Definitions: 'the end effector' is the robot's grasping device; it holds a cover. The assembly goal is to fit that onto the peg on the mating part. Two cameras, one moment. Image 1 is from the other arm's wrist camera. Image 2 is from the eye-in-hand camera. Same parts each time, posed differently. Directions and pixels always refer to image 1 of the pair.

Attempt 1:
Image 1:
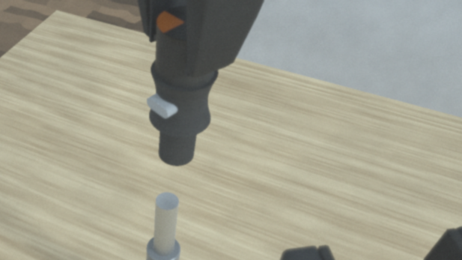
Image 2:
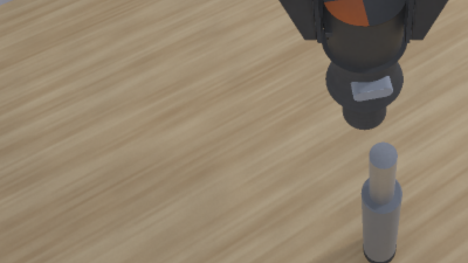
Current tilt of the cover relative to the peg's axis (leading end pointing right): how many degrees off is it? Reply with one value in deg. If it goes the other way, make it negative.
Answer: -0.4
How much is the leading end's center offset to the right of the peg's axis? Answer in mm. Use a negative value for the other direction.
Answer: 2
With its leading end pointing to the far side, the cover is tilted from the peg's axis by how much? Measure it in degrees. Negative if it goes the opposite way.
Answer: 0.5
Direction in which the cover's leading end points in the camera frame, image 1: [0.01, 0.64, 0.77]

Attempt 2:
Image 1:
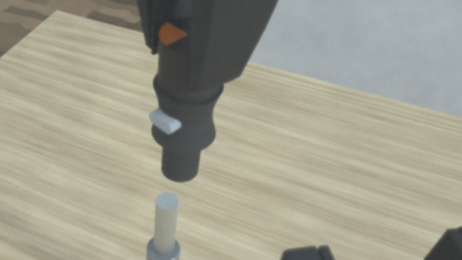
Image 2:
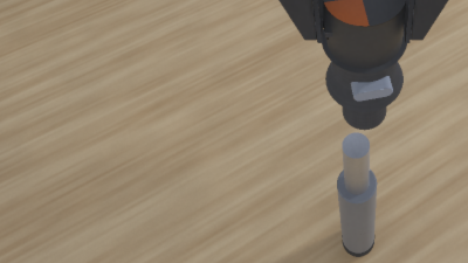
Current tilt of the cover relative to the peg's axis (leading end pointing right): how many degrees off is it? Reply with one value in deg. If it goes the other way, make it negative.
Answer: 0.0
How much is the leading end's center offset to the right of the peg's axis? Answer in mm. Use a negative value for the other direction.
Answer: 4
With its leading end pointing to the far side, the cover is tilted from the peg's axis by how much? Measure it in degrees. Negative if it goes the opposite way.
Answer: 0.0
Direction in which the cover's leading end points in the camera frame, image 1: [0.01, 0.64, 0.77]

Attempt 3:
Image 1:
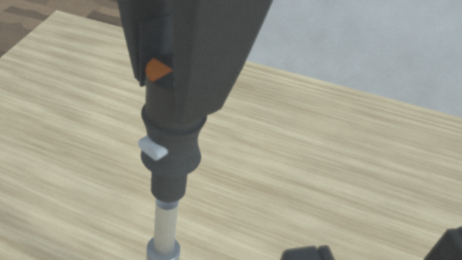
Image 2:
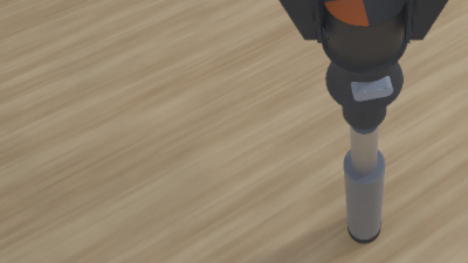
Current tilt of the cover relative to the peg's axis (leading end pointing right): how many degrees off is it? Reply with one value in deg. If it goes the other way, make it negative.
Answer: 0.0
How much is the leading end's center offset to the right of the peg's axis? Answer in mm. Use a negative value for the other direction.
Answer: 0
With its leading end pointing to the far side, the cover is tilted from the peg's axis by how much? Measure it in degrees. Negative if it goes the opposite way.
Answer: 0.0
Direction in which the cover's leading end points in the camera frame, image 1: [0.01, 0.64, 0.77]
